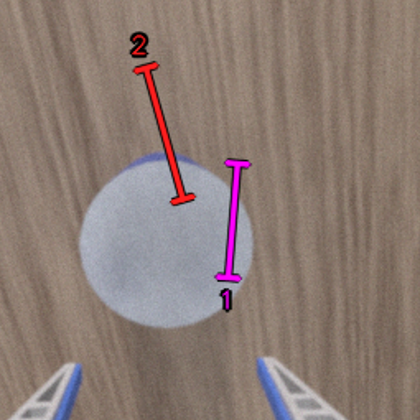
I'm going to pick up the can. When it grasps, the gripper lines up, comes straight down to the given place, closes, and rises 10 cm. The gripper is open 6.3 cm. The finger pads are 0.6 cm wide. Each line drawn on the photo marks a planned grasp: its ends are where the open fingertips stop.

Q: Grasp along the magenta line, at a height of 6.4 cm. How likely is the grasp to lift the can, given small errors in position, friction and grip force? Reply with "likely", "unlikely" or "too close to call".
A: unlikely
